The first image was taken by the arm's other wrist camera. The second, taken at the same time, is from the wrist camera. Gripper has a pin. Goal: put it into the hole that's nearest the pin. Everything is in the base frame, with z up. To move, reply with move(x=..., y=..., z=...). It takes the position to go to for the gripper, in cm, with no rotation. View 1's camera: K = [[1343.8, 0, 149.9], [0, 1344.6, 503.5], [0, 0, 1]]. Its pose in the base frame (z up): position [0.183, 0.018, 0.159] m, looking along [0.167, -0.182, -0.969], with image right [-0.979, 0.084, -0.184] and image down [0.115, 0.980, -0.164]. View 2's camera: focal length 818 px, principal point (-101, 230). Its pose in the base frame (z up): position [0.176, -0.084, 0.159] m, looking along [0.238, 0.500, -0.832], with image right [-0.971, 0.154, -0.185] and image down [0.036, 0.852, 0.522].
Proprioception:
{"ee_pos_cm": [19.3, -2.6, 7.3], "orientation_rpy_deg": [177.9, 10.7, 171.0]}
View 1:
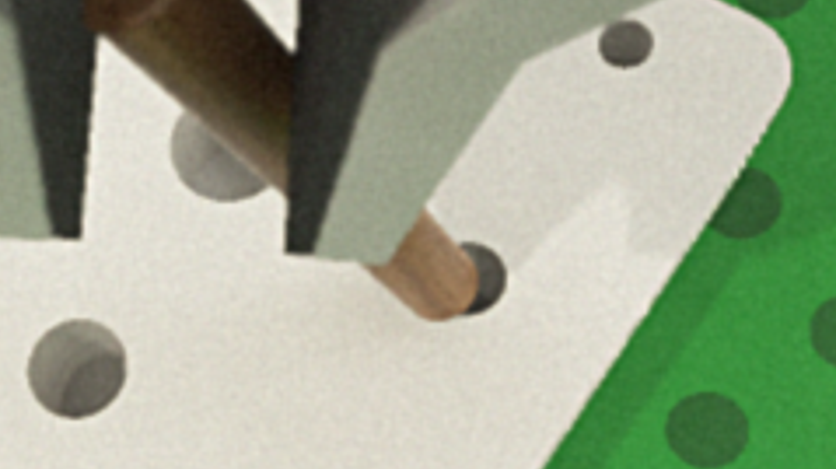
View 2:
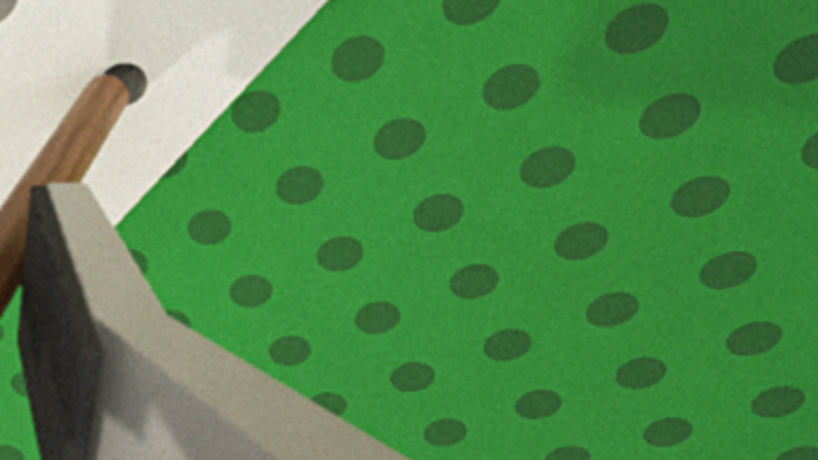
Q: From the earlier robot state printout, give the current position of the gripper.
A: [19.3, -2.6, 7.3]

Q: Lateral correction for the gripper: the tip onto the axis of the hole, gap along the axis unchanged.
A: move(x=19.0, y=-2.7, z=7.3)
